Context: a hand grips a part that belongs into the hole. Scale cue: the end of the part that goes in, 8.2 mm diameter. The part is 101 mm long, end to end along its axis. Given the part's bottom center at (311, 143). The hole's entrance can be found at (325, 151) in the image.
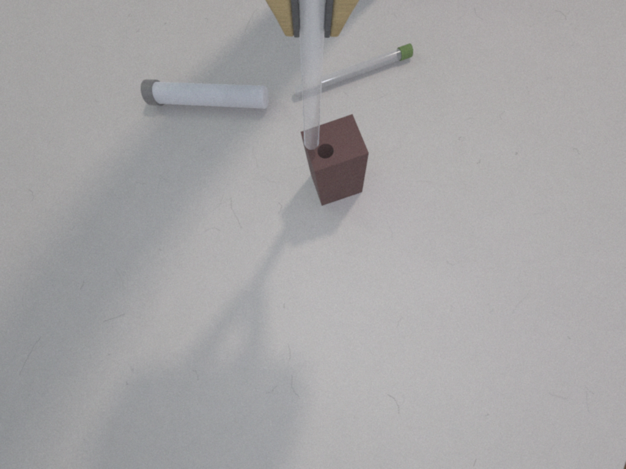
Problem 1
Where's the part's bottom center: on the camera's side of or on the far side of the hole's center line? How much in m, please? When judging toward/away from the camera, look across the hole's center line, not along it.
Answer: 0.0027 m to the far side
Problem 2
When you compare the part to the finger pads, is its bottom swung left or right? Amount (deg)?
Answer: 0 degrees
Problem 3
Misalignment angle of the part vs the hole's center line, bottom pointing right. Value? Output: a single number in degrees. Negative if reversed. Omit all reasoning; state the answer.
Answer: -6
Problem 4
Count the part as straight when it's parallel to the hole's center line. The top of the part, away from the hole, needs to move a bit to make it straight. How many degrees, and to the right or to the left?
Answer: 6° to the left
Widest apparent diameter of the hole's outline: 16 px
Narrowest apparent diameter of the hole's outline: 15 px
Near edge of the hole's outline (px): (326, 158)
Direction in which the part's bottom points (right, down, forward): [-0.01, 0.24, 0.97]
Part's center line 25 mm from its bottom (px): (311, 115)
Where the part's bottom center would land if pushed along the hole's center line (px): (312, 149)
